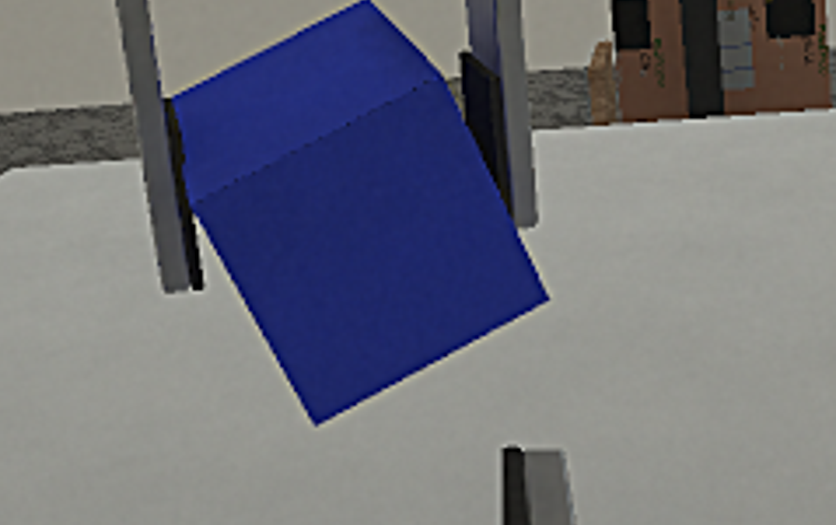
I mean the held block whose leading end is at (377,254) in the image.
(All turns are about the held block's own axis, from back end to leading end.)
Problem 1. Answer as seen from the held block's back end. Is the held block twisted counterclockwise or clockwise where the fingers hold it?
Clockwise
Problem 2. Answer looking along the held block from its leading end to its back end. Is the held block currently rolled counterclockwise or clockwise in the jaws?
Counterclockwise
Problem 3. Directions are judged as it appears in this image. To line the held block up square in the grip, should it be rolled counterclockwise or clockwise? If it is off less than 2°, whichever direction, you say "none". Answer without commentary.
Clockwise
